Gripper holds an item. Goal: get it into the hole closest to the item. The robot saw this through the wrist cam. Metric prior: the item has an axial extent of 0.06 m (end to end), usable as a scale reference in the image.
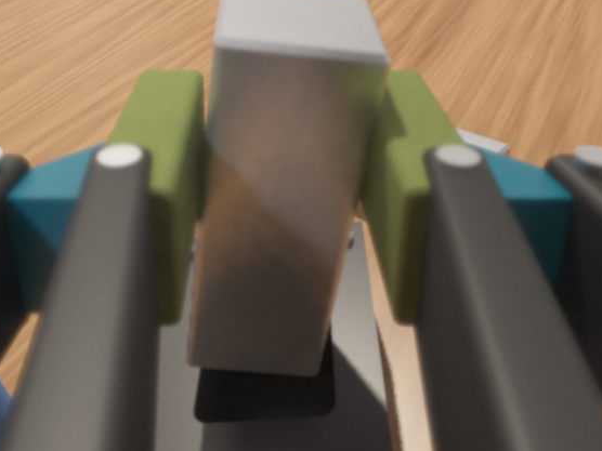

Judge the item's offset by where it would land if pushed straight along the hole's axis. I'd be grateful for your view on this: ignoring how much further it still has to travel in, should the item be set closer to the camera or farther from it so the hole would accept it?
closer
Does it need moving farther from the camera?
No.
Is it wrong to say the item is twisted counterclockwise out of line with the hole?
No
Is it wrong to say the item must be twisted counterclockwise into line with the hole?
Yes
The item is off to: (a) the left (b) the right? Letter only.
a
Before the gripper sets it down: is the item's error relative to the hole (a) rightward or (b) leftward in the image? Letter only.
b
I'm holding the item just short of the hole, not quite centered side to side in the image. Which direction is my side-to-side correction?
Rightward.
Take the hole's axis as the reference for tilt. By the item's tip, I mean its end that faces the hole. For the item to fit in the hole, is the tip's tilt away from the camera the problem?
Yes
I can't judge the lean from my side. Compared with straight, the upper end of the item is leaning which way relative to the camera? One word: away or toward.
toward
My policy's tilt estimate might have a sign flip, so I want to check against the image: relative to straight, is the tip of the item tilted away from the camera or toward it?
The tip is tilted away from the camera.
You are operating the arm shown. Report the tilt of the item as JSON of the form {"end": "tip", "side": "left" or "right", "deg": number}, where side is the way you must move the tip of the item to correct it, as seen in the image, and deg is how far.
{"end": "tip", "side": "right", "deg": 16.1}
